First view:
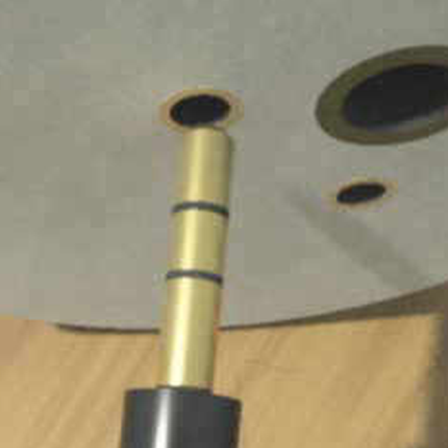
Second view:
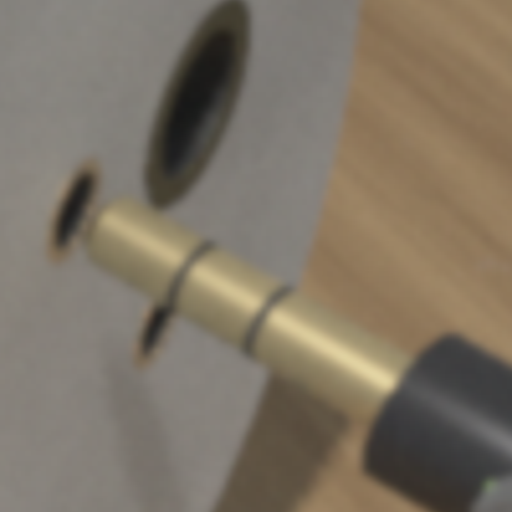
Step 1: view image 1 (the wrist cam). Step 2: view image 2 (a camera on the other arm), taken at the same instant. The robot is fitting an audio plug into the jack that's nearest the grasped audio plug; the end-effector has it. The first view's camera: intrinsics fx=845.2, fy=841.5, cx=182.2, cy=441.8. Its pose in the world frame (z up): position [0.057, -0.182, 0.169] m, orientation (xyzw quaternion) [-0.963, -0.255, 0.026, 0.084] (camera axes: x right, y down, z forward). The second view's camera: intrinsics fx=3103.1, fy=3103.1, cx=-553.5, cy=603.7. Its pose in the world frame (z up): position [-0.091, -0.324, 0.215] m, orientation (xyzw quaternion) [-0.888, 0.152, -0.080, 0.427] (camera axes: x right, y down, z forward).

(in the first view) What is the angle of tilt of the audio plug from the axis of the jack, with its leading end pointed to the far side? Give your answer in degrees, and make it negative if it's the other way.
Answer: -5

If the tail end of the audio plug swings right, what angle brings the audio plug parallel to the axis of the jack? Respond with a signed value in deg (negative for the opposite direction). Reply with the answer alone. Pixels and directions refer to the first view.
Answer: 9

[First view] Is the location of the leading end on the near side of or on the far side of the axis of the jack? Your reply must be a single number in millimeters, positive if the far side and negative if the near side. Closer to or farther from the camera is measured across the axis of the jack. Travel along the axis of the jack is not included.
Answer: 0.8

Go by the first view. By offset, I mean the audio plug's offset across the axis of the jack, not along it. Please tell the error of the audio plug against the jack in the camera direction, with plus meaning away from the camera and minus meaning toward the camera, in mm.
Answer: +0.8 mm

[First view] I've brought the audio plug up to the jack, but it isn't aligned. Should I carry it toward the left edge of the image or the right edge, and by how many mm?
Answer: The left edge, 0.7 mm

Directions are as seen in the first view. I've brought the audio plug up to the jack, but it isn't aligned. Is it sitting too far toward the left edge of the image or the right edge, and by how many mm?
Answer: The right edge, 0.7 mm

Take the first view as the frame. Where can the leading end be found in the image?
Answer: (208, 133)

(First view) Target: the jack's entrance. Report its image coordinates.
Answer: (200, 111)

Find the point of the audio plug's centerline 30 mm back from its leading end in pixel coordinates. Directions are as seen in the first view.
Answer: (183, 398)

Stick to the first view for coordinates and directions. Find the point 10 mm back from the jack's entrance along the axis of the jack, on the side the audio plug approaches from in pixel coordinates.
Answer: (205, 194)

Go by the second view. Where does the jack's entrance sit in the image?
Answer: (73, 211)

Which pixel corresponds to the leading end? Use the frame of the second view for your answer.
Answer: (102, 224)

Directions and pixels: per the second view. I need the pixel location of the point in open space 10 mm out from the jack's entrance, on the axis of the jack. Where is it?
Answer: (184, 251)

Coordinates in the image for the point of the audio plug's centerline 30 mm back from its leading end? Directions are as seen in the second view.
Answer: (411, 405)

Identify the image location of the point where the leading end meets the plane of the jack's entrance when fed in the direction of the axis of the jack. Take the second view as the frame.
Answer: (77, 215)

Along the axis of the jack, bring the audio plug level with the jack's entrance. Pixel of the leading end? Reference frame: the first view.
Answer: (207, 115)

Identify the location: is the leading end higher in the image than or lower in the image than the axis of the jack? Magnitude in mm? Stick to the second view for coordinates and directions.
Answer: Lower, 0.2 mm

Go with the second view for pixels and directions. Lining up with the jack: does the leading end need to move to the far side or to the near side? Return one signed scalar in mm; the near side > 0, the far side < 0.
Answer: 1.1

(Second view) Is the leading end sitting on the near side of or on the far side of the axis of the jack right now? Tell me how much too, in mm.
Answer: Far side, 1.1 mm
